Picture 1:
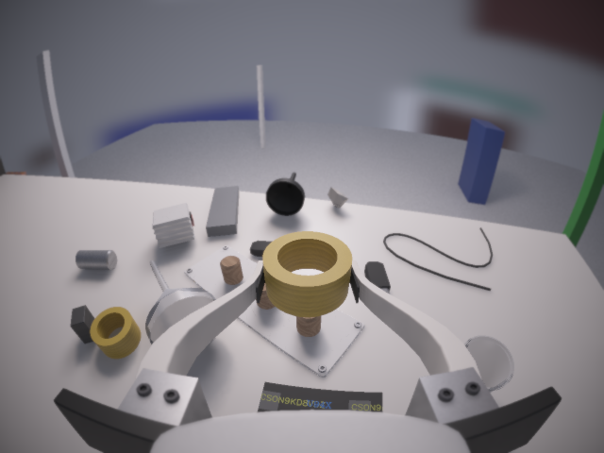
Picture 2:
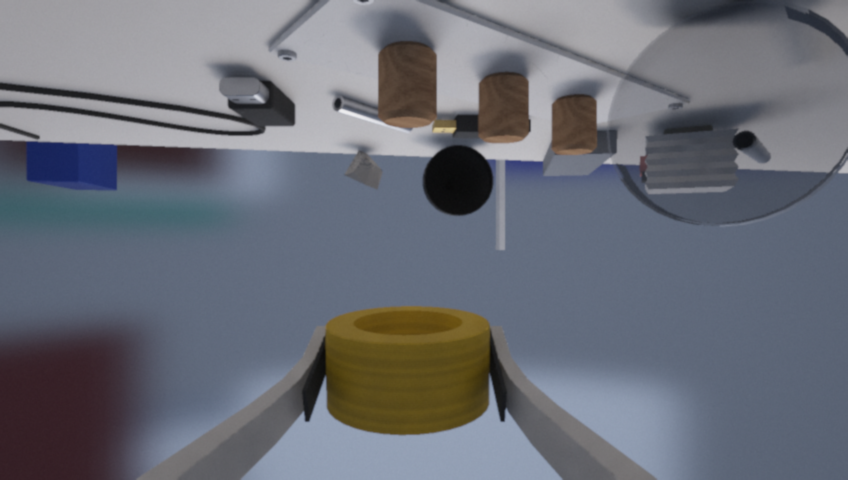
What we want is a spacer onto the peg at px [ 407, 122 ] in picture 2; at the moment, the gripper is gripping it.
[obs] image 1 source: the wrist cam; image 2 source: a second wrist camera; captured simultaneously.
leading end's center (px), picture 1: [307, 286]
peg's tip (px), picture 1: [308, 310]
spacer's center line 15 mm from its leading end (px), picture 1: [307, 264]
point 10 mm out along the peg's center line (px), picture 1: [308, 302]
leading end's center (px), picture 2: [408, 321]
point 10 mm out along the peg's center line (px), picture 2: [407, 152]
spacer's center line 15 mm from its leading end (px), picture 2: [408, 376]
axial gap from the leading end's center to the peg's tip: 61 mm
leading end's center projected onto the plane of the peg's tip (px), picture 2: [408, 94]
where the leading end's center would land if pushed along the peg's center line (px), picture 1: [307, 346]

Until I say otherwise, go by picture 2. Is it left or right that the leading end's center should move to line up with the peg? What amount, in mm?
0 mm

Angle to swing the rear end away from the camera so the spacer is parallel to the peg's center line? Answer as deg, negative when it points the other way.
-2

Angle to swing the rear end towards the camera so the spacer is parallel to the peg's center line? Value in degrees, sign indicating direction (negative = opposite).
2

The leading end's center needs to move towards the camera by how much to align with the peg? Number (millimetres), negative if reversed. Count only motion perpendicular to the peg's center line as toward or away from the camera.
-33

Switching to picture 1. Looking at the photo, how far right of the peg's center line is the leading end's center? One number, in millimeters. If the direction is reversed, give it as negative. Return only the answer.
-1

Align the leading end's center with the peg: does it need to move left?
no
